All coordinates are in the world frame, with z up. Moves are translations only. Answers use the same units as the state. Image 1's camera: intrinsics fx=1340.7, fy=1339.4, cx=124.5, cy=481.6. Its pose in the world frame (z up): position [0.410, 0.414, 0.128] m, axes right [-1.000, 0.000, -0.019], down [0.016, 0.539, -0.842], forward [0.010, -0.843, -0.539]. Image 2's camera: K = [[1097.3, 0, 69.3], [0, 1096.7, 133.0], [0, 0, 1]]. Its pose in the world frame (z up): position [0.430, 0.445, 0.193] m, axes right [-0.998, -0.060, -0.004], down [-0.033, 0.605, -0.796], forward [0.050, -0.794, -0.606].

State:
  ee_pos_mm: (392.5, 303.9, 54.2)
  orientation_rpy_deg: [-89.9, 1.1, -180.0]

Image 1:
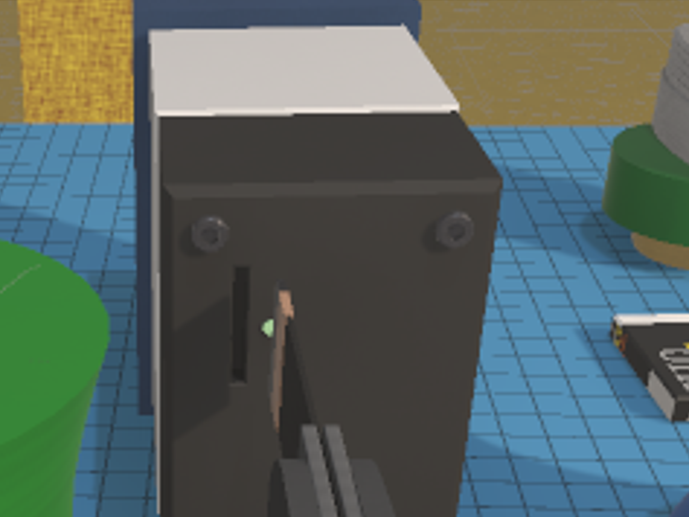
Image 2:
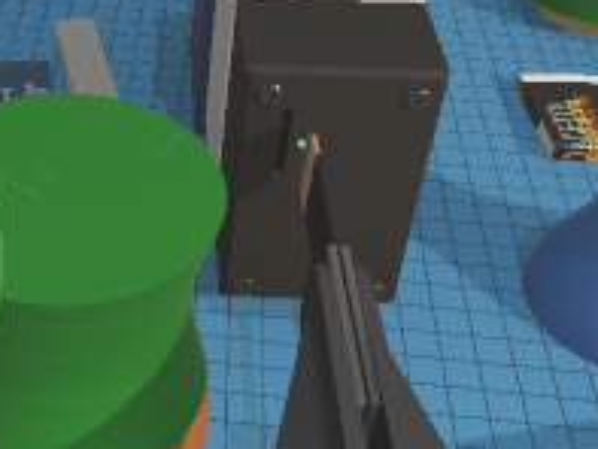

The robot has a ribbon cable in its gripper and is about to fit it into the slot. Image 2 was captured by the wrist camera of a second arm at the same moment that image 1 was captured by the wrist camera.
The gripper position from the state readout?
(392.5, 303.9, 54.2)
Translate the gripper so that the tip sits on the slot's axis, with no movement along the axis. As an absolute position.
(396.7, 303.9, 53.5)
